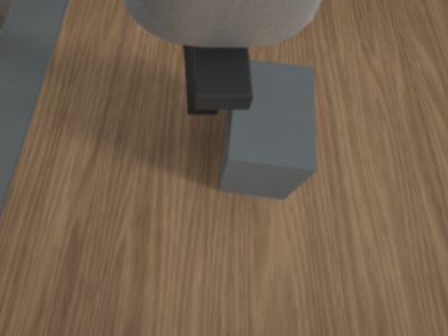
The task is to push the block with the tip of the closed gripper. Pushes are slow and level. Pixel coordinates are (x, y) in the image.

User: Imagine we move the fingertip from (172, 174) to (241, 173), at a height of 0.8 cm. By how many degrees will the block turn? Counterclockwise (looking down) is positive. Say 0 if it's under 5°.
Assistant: 25
